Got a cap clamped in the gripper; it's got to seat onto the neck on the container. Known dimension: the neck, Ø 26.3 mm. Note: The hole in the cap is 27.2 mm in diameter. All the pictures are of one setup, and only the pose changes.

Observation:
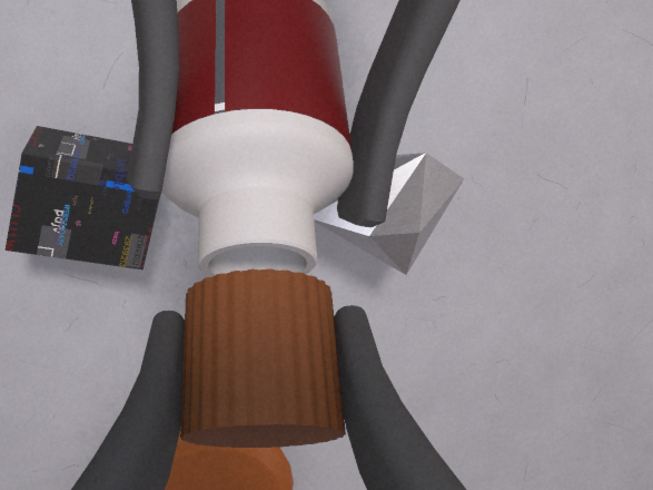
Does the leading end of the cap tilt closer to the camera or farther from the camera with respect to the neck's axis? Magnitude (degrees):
0.0°
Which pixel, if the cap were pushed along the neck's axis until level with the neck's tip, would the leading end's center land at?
[257, 265]
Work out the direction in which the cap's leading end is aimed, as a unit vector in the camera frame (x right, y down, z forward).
[-0.02, -0.83, 0.56]

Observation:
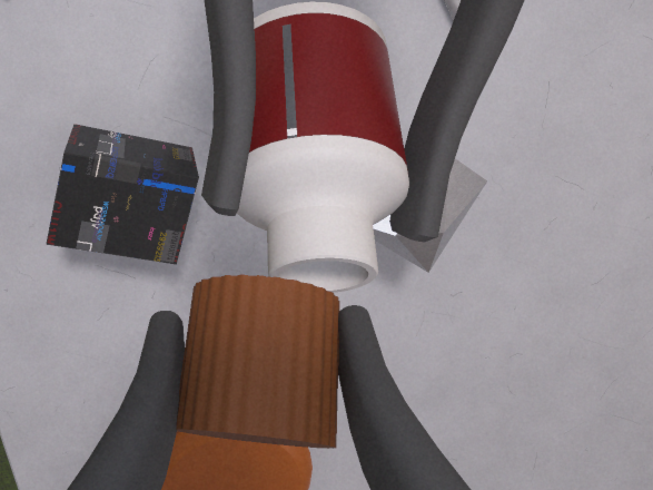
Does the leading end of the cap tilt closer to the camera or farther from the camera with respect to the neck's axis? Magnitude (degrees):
3.2° closer
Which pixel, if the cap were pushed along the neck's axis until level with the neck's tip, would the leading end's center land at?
[265, 255]
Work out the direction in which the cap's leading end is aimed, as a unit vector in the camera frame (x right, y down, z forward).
[0.10, -0.87, 0.48]

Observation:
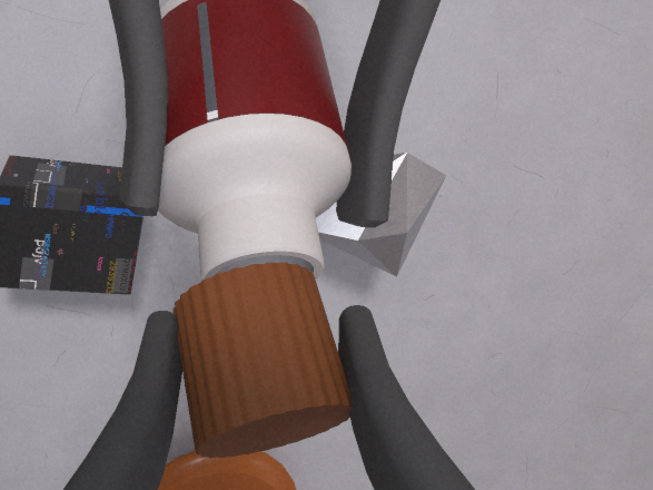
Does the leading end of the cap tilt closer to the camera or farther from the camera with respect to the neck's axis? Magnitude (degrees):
1.6° farther
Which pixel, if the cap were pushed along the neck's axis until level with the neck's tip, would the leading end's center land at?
[243, 285]
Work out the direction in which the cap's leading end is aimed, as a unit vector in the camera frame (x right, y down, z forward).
[-0.22, -0.77, 0.59]

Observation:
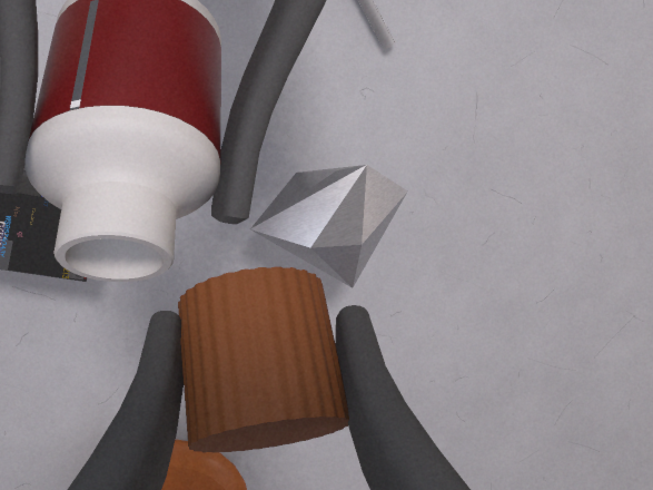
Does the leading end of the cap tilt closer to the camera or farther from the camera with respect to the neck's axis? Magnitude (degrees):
0.5° closer
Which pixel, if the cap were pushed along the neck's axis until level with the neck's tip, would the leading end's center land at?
[249, 255]
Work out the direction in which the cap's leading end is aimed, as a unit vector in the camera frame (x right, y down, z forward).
[-0.13, -0.81, 0.57]

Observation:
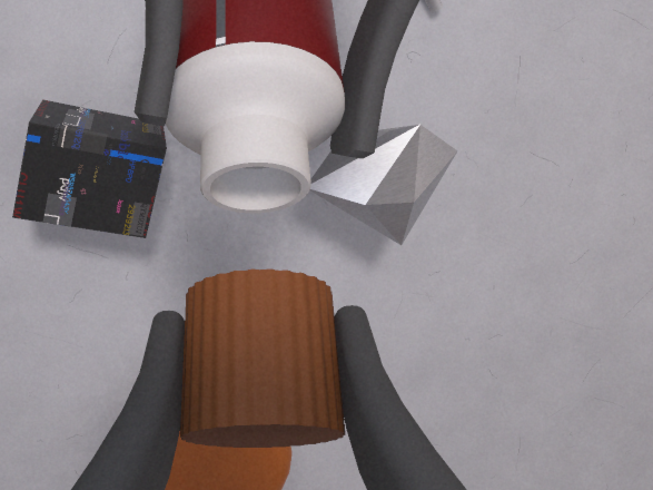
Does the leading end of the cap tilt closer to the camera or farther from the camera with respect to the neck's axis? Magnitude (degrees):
0.0°
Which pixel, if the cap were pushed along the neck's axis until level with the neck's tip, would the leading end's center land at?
[255, 189]
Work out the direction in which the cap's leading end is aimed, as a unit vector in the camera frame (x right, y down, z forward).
[-0.01, -0.83, 0.56]

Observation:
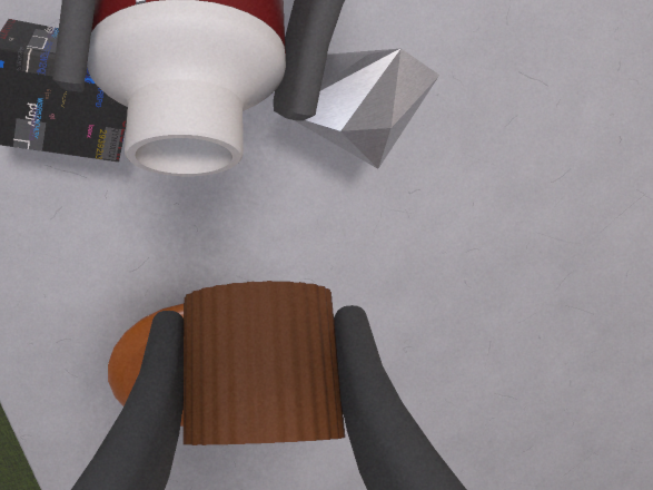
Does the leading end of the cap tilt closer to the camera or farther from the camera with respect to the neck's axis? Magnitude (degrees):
1.5° farther
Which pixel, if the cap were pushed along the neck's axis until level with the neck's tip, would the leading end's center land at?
[255, 165]
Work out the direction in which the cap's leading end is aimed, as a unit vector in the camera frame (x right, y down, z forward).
[-0.04, -0.90, 0.44]

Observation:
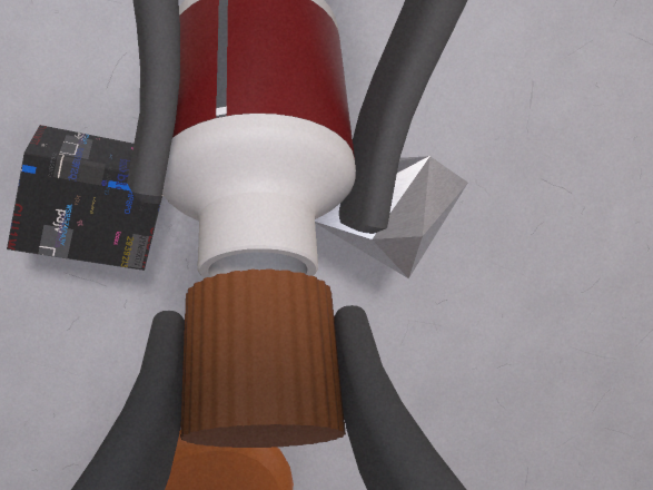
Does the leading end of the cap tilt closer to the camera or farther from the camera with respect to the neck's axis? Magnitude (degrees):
0.1° farther
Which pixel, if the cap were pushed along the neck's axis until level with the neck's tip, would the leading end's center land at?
[258, 272]
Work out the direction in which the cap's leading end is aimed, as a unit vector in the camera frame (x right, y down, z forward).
[-0.02, -0.83, 0.56]

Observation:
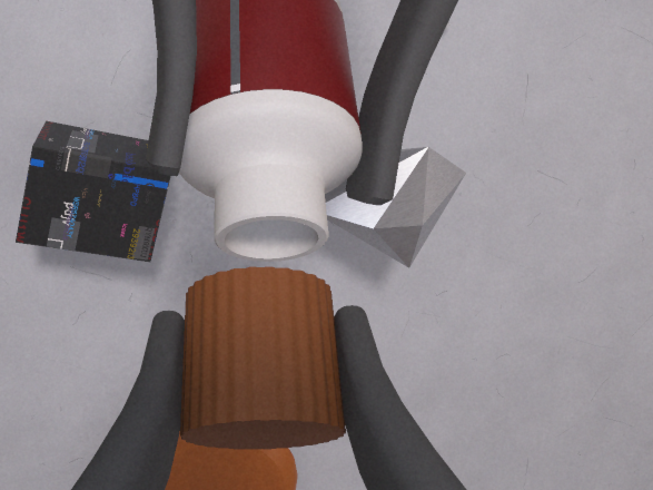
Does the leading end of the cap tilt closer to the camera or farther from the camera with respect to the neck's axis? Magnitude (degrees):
1.5° farther
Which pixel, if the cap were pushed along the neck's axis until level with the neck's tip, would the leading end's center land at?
[256, 236]
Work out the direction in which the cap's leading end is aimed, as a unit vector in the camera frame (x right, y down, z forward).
[-0.02, -0.81, 0.59]
